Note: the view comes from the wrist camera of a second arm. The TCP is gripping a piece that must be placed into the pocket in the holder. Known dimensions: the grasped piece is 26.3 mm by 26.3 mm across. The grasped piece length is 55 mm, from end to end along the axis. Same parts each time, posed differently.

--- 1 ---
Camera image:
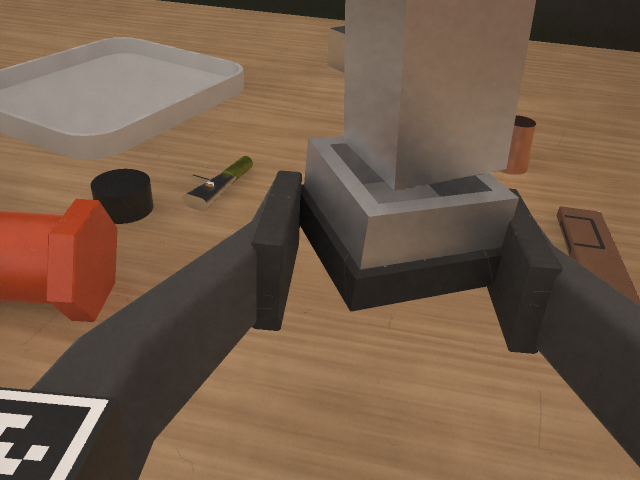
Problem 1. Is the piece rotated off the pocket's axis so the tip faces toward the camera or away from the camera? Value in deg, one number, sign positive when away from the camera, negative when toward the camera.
-1
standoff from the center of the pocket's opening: 3 mm

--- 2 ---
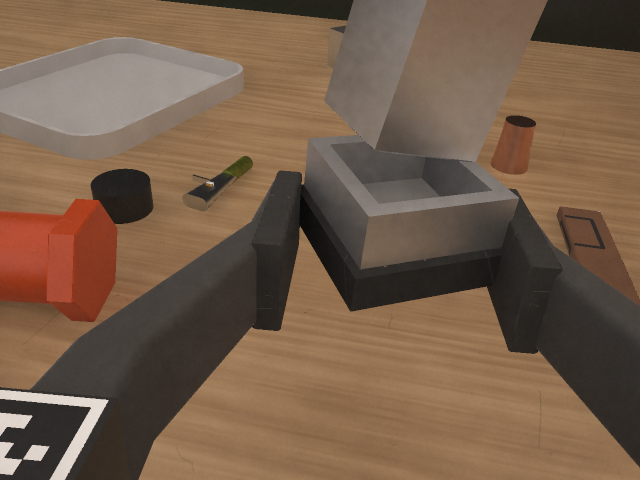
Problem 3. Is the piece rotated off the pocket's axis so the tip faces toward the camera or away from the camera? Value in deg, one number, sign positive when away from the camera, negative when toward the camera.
-7
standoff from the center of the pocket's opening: 7 mm

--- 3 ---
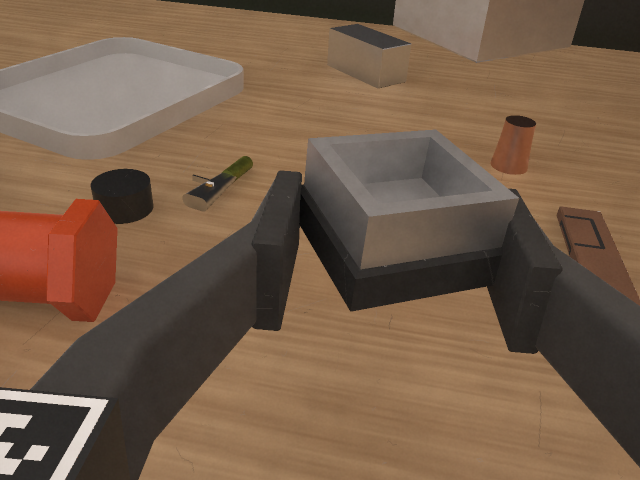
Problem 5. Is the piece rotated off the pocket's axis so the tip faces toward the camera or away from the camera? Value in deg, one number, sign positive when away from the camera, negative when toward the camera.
1
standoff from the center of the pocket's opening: 28 mm

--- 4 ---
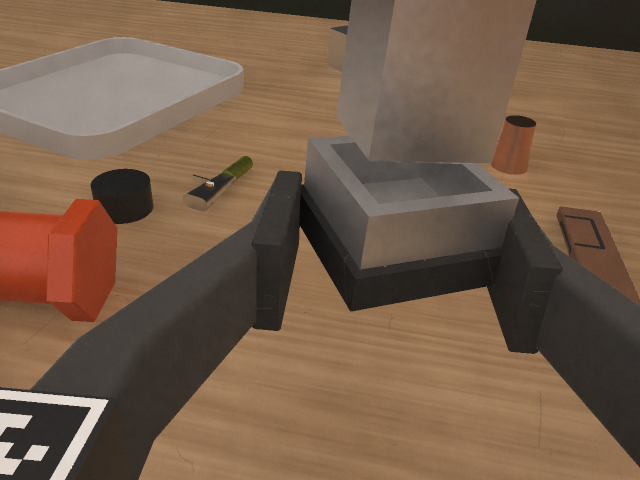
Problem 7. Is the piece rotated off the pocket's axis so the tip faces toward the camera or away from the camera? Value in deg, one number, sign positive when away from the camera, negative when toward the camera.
-6
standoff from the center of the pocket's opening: 8 mm

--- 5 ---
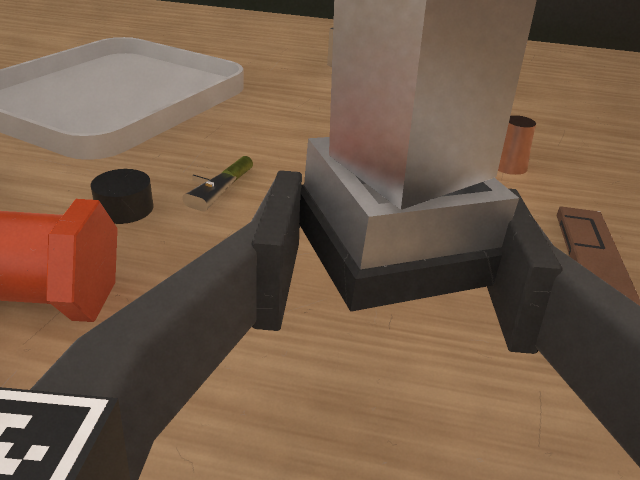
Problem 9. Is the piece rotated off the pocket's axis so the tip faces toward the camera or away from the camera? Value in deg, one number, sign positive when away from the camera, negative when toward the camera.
2
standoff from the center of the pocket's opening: 1 mm

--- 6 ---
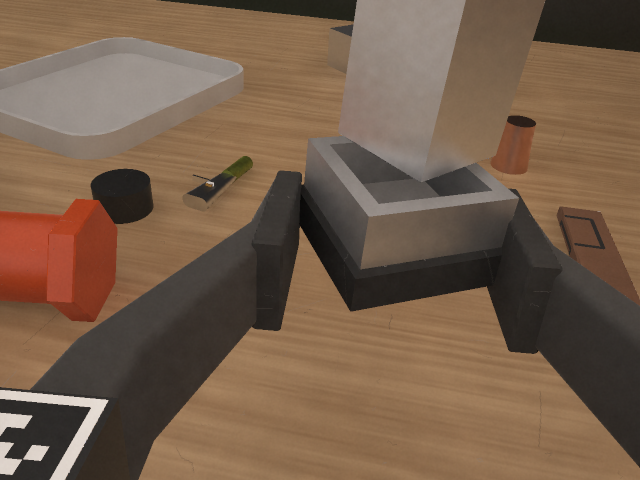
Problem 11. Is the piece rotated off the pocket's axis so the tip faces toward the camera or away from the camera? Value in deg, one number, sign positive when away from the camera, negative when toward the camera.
0
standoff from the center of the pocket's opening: 3 mm

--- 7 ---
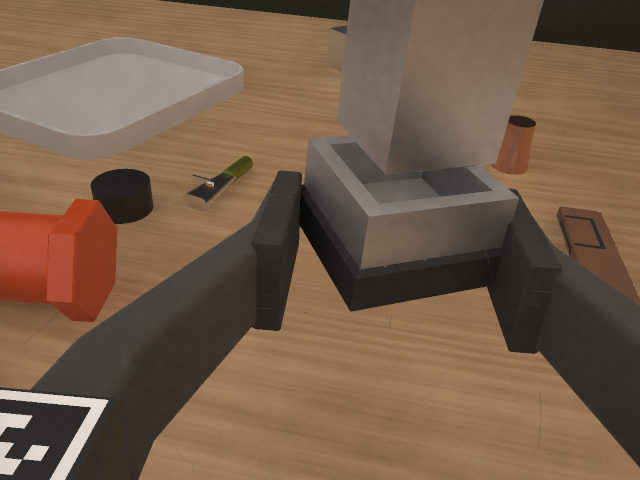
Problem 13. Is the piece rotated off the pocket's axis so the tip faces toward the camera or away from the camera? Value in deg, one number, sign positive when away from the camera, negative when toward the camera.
0
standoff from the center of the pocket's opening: 6 mm

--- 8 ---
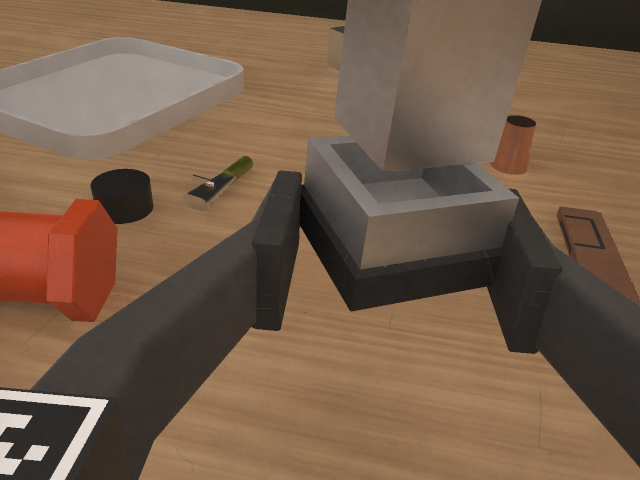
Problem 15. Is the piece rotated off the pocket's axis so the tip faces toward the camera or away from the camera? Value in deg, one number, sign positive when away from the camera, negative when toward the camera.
0
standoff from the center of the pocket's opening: 7 mm
